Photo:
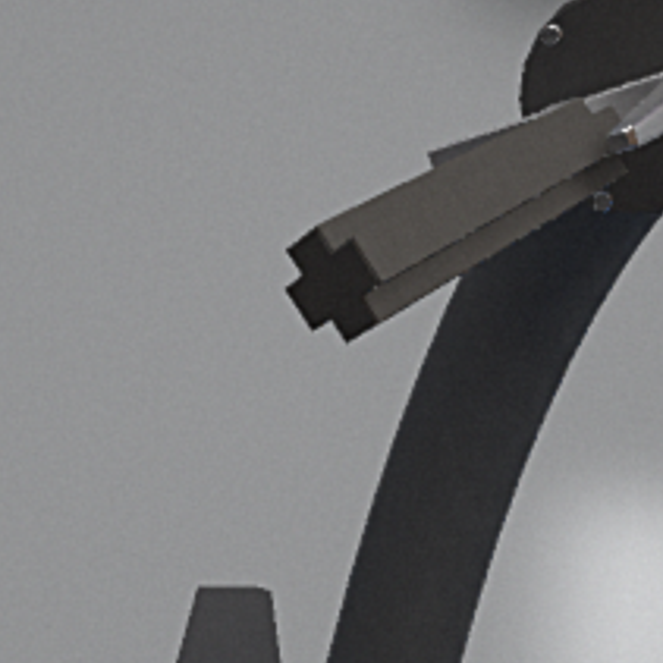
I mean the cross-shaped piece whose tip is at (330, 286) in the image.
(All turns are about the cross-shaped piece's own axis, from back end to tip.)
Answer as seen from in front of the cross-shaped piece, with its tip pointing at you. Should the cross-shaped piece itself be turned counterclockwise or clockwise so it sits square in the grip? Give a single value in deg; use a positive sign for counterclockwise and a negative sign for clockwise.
-17

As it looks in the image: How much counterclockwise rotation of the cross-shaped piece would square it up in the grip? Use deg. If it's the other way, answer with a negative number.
-17
